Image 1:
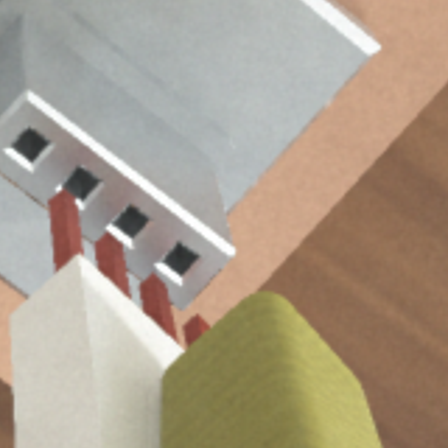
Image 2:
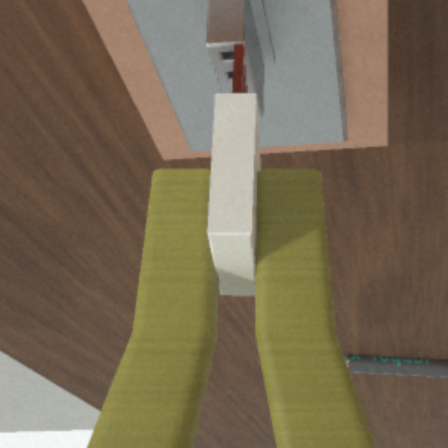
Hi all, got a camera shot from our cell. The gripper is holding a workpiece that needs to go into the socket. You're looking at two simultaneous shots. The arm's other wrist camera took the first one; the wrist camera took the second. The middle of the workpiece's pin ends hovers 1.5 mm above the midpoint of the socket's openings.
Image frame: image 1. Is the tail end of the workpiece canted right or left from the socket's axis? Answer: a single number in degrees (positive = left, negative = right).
-1

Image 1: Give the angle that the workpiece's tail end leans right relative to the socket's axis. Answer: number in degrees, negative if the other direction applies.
1

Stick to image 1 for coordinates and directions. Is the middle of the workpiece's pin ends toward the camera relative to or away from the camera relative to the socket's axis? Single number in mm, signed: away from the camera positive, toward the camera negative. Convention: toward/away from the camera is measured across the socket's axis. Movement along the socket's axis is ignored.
4.0

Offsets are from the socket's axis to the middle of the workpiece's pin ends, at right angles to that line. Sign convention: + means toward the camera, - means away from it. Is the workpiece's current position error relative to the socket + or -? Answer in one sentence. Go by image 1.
The error is -.

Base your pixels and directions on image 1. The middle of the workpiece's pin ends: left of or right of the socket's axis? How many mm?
right, 1.2 mm

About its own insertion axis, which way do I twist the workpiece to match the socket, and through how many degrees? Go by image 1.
Counterclockwise, through 7 degrees.

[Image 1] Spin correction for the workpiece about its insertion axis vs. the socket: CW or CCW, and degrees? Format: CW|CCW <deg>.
CCW 7

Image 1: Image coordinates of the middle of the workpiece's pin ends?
x=130, y=264

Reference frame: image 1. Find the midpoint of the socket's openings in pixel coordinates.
x=106, y=206

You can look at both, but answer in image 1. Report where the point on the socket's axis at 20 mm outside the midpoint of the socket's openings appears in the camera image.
x=130, y=408

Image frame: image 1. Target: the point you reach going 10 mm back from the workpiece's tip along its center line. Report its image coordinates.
x=147, y=364

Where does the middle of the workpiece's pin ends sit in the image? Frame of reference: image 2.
x=242, y=77

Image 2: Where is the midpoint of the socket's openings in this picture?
x=236, y=85

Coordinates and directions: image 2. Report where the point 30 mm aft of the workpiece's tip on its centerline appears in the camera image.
x=235, y=236

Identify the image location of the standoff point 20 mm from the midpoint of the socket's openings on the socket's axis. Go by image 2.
x=233, y=186

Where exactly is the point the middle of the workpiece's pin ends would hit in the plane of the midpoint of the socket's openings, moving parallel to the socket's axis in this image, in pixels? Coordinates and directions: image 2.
x=242, y=70

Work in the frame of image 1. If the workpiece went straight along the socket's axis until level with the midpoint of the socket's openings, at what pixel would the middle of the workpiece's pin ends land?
x=128, y=251

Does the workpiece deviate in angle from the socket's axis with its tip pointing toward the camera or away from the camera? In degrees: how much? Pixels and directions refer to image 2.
away, 2°

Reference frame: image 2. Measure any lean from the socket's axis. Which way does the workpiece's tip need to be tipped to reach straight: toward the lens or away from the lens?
Toward the lens, by 2°.
